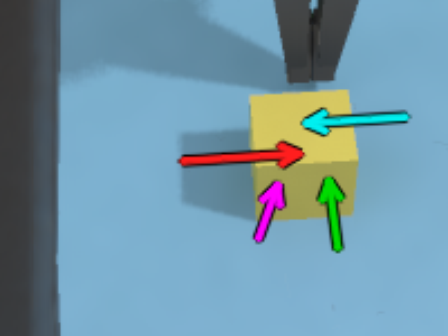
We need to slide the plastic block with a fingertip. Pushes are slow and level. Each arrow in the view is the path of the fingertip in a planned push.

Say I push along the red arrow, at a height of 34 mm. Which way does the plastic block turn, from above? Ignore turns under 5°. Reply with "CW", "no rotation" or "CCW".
CCW
